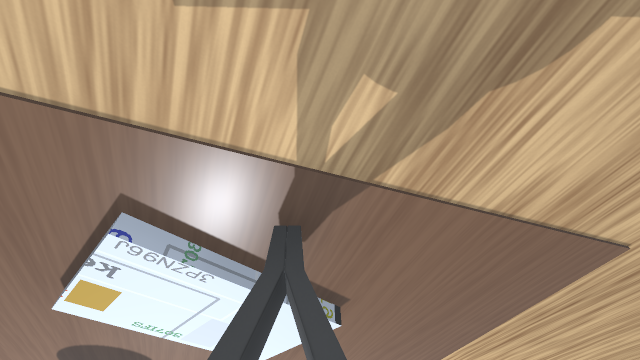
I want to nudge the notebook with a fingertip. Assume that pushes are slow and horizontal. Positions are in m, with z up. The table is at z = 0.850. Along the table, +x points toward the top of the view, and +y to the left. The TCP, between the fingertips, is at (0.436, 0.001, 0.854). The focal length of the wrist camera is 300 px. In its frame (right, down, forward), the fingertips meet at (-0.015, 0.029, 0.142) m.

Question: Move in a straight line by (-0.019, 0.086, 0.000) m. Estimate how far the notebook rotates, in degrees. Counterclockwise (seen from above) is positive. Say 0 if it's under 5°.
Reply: 29
